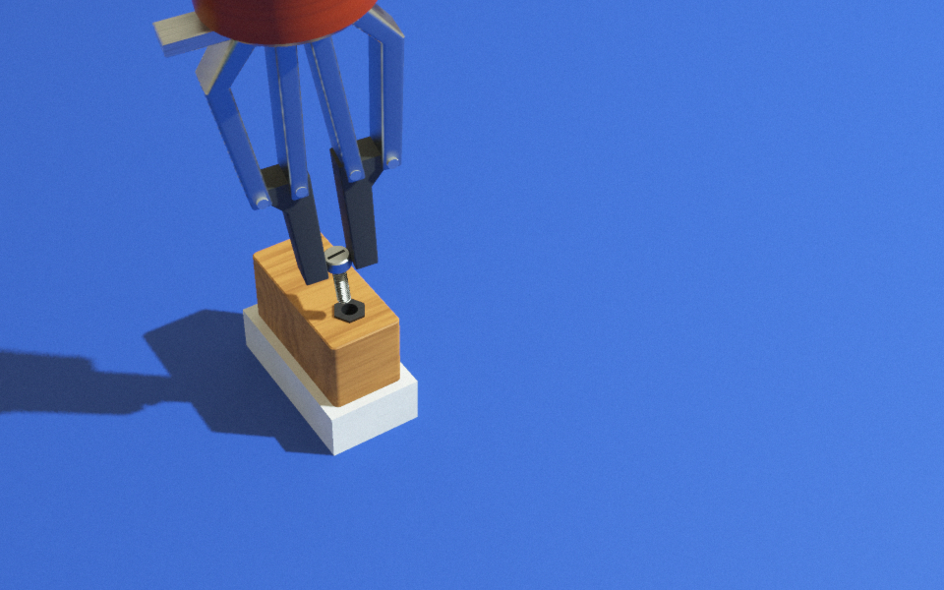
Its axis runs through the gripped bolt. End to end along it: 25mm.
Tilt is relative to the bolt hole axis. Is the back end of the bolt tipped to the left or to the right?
left
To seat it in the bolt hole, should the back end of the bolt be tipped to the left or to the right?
right
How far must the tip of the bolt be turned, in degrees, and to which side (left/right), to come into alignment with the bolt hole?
5.2 degrees, left
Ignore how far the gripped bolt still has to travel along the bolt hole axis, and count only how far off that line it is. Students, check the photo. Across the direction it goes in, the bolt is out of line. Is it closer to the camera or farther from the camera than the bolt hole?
Closer
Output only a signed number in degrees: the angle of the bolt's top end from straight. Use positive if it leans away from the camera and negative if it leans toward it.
-2.4
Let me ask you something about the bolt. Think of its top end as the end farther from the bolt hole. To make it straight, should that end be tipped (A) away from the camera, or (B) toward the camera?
A
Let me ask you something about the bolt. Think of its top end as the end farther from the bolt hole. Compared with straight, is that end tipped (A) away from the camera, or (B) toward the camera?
B
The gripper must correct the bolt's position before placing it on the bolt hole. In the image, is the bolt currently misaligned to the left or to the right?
To the left
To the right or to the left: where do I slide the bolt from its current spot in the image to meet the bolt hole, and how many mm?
To the right, 2.0 mm
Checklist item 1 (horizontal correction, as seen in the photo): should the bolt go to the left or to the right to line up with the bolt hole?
Right
